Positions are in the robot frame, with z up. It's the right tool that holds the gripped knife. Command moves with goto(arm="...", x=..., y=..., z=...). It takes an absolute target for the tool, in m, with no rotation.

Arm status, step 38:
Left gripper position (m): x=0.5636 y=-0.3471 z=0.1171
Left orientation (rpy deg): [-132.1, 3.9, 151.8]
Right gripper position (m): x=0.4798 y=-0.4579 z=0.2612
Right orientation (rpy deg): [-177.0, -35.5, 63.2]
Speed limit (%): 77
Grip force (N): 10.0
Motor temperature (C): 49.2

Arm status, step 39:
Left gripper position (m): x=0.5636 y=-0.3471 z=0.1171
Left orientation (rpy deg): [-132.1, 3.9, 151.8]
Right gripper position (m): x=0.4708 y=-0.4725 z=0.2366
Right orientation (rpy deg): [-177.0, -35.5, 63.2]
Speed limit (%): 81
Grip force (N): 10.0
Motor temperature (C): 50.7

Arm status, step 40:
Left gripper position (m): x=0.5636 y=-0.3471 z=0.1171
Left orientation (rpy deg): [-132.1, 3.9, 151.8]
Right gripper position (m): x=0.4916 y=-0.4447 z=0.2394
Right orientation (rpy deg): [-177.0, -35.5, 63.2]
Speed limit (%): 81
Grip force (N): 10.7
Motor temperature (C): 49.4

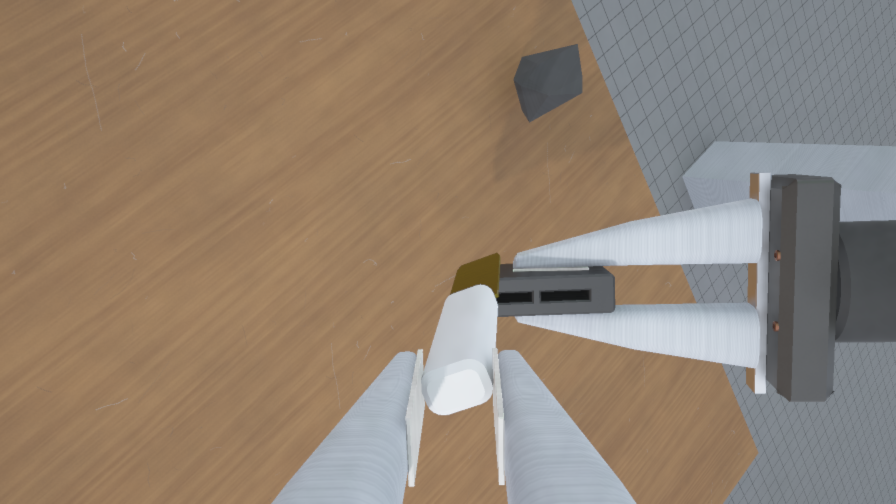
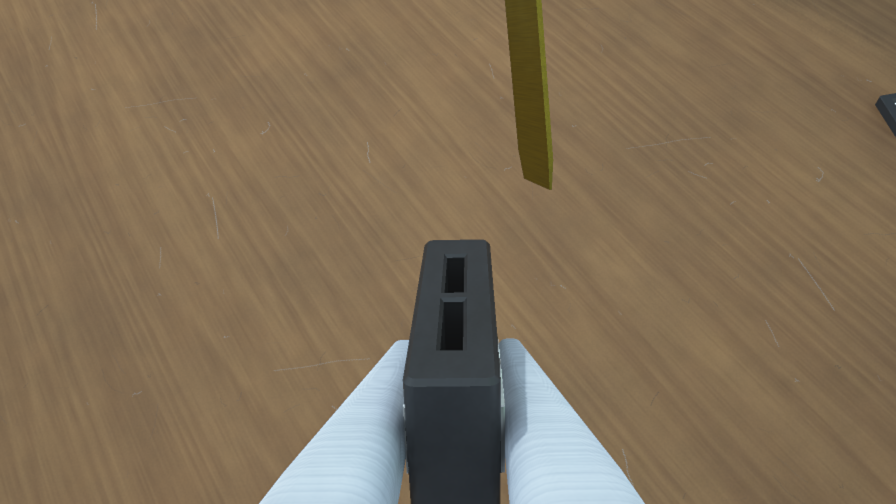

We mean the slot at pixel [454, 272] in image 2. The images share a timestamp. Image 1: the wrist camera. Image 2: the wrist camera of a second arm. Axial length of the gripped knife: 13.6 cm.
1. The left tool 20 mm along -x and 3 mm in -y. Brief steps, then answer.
Now at x=0.5636 y=-0.3471 z=0.1171
Move by x=-0.0200 y=-0.0030 z=0.0000
x: 0.5636 - 0.0200 = 0.5436
y: -0.3471 - 0.0030 = -0.3501
z: 0.1171 + 0.0000 = 0.1171
So: goto(arm="left", x=0.5436, y=-0.3501, z=0.1171)
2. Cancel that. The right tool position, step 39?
x=0.4708 y=-0.4725 z=0.2366
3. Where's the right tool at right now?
x=0.4916 y=-0.4447 z=0.2394
